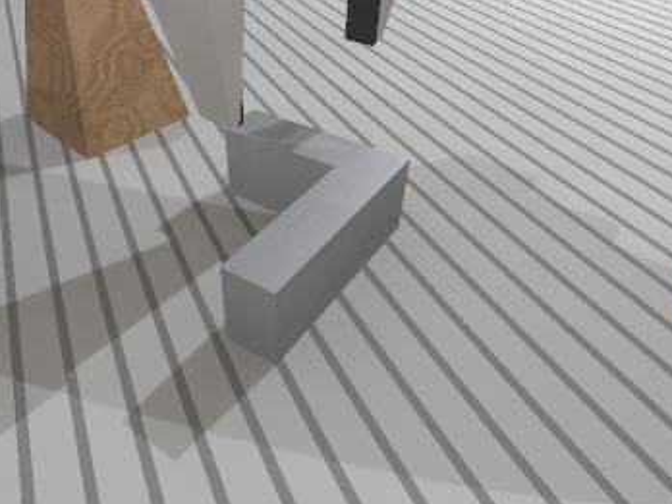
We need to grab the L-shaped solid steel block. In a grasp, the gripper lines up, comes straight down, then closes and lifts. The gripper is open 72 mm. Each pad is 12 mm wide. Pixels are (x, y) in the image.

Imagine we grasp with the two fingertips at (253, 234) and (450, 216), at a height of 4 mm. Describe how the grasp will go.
It's held firmly, and lifts cleanly.
